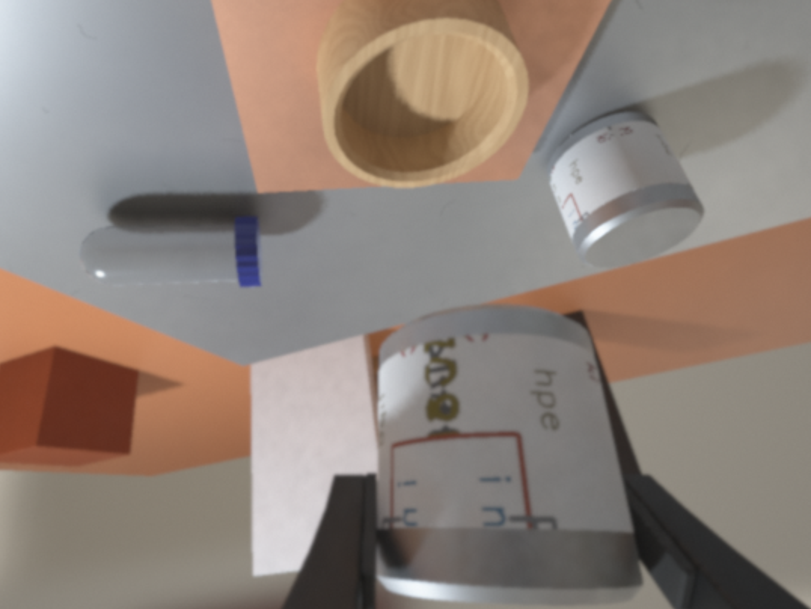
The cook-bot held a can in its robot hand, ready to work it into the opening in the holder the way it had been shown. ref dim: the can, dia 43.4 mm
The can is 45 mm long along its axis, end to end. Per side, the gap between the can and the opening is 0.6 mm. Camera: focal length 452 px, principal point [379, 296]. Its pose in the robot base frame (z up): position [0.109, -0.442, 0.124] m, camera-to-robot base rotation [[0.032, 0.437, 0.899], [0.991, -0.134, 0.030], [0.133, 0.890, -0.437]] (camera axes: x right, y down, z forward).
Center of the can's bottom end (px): [480, 345]
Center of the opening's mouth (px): [425, 119]
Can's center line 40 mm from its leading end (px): [500, 558]
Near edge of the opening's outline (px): [407, 46]
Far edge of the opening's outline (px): [438, 172]
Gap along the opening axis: 62 mm
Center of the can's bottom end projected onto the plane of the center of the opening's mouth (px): [428, 135]
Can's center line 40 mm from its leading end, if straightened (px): [531, 556]

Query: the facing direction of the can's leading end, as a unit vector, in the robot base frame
[0.04, 0.15, -0.99]

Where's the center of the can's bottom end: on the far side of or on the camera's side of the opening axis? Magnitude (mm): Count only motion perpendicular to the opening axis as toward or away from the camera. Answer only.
Far side, 6 mm

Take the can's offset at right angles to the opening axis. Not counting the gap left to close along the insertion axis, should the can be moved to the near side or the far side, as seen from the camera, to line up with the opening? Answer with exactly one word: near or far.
near

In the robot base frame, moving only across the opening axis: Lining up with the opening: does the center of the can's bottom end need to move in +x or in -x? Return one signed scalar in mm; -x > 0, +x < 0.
6

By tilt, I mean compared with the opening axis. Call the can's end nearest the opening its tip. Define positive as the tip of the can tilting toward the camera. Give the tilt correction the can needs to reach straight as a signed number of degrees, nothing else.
4

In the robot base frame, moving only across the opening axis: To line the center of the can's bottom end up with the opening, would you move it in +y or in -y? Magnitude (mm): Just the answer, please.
-y, 1 mm

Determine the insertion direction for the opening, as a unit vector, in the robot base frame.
[0.00, 0.00, -1.00]
